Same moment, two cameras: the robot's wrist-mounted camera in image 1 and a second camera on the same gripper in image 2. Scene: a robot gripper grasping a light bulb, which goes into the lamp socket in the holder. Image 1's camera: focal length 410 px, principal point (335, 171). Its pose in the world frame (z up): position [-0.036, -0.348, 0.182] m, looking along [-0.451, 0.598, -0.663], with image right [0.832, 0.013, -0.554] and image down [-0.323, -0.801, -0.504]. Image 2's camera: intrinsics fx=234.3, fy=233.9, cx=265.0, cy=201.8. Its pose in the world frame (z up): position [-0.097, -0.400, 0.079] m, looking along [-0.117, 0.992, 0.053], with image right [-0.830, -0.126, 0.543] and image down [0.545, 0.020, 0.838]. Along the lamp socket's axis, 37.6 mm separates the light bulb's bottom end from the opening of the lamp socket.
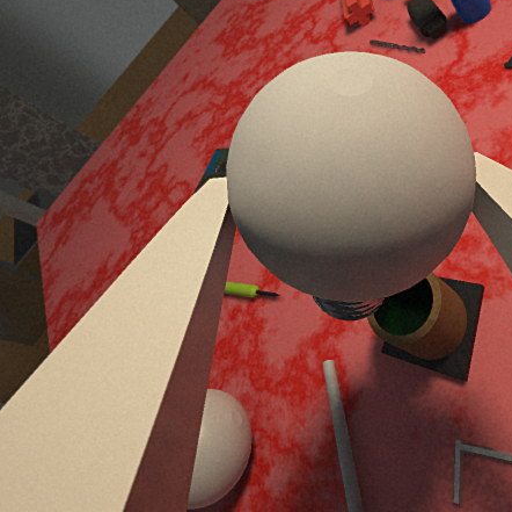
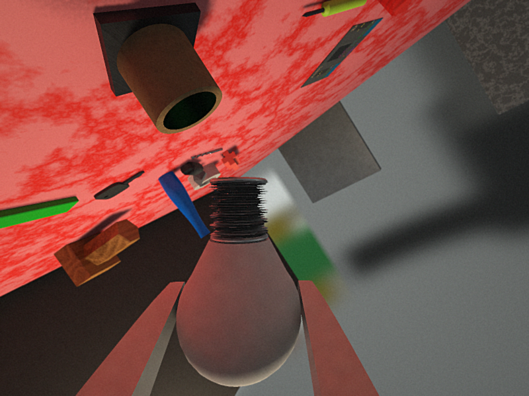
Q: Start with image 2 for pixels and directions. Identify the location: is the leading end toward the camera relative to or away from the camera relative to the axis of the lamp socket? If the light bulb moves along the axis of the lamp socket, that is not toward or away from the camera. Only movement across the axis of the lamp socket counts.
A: Toward
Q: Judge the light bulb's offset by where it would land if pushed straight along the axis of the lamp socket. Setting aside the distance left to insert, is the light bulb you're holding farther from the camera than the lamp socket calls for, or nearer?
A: Nearer
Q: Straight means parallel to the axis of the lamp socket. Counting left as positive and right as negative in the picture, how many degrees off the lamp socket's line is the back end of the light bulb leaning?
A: 32°
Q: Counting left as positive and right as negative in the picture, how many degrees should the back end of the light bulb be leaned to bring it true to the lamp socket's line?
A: -32°
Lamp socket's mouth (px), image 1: (401, 300)
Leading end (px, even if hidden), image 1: (349, 283)
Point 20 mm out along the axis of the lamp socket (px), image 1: (377, 284)
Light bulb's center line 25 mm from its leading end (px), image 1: (349, 247)
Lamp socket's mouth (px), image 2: (190, 111)
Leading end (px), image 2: (238, 179)
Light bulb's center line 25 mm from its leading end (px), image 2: (239, 236)
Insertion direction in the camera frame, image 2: [-0.54, -0.84, -0.05]
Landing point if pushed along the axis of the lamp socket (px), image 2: (190, 105)
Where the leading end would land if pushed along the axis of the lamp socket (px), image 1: (400, 314)
